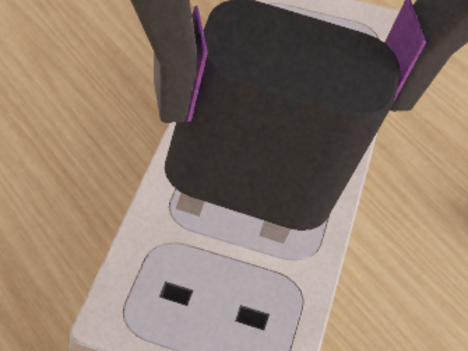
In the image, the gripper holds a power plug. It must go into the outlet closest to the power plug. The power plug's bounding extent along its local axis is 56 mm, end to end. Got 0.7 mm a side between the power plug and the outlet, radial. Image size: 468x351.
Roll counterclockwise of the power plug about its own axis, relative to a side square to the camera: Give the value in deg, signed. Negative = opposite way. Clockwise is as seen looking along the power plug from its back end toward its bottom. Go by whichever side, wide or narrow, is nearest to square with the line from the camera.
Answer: +5

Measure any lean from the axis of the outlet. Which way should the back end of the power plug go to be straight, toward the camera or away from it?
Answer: Away from the camera, by 4°.

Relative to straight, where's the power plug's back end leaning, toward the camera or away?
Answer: It's leaning toward the camera.

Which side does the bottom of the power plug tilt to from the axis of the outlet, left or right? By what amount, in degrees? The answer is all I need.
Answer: 5 degrees left

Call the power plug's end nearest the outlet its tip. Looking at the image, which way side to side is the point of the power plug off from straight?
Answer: Left

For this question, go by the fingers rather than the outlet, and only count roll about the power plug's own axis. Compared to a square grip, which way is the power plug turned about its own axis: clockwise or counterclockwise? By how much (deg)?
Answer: 24 degrees clockwise

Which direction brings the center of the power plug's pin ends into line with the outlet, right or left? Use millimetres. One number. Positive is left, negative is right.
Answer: -1

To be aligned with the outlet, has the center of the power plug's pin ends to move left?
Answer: No

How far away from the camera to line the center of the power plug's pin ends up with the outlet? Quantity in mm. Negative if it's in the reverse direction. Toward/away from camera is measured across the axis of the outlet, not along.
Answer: -4

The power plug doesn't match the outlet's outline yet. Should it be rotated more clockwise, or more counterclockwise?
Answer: It should be rotated more clockwise.

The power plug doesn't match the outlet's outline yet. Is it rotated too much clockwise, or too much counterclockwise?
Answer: It's rotated too much counterclockwise.
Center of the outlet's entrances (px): (213, 305)
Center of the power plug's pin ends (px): (230, 221)
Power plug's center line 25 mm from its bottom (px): (257, 156)
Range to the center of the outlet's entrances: 24.9 cm
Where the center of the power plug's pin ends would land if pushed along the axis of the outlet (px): (211, 294)
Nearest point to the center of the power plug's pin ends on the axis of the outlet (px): (233, 233)
